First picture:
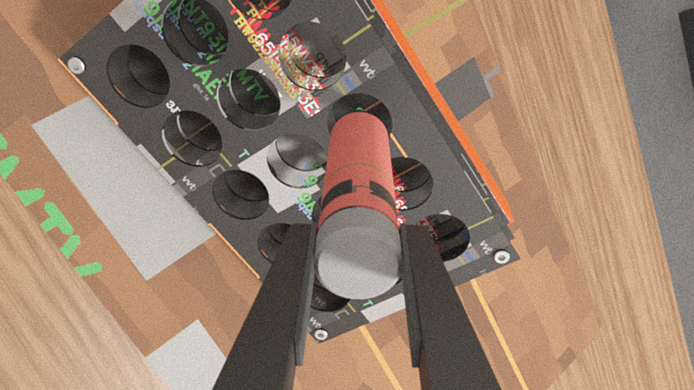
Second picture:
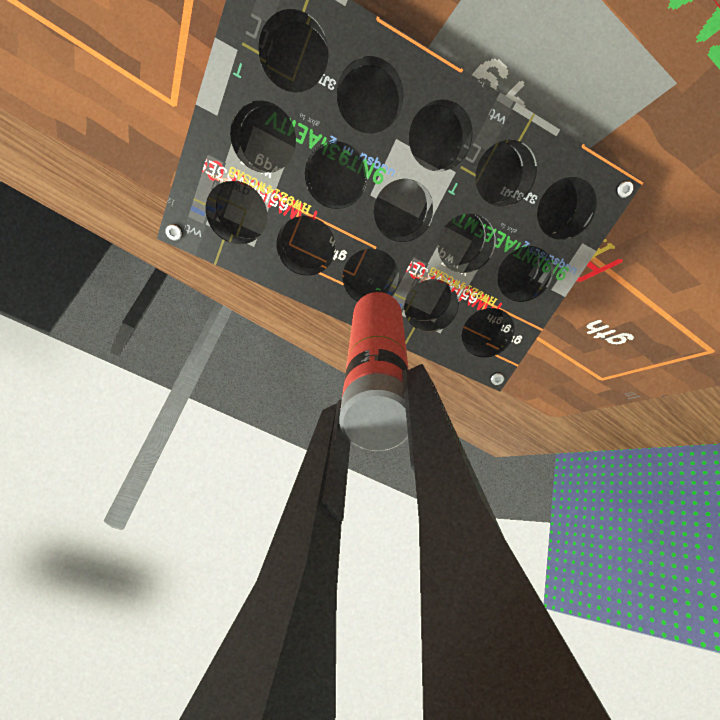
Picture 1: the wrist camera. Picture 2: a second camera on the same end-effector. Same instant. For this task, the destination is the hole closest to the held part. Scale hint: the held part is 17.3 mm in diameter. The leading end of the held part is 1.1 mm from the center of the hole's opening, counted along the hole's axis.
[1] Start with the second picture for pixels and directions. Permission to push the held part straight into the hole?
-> Not yet. Tilt the held part's back end 4° right and 4° toward the top of the picture, pivoting on its leading end. Shift the held part 3 mm left and 5 mm toward the top of the picture. Then guide it straight in.
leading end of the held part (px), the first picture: (359, 110)
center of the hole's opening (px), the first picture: (359, 124)
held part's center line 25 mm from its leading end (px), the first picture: (359, 137)
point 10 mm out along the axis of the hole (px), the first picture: (356, 136)
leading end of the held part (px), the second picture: (377, 290)
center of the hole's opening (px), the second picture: (370, 277)
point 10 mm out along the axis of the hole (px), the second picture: (372, 283)
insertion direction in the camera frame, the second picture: [-0.04, -0.41, 0.91]
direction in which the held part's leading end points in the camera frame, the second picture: [0.02, -0.48, 0.88]
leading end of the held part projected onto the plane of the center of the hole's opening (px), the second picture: (377, 289)
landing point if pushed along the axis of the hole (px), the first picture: (359, 109)
